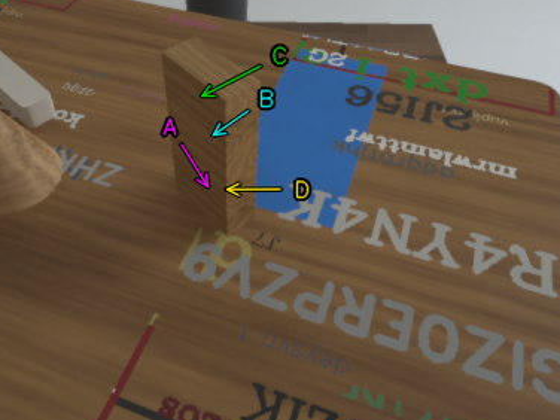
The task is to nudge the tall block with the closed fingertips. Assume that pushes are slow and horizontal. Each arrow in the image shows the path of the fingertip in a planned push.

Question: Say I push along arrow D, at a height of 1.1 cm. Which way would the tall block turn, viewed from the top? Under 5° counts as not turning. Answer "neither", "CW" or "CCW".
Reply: CW
